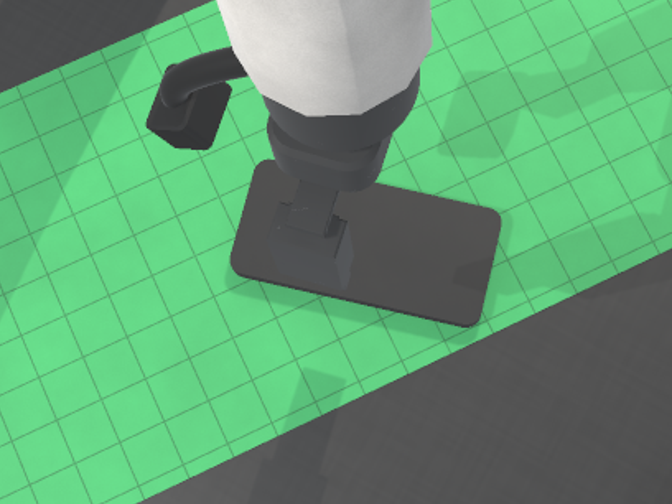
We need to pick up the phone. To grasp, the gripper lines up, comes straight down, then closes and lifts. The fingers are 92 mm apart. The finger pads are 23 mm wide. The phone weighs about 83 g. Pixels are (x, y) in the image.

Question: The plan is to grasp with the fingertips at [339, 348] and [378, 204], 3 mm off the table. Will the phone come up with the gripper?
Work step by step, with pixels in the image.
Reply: Way in: a finger hits the phone at [397, 205].
Answer: No
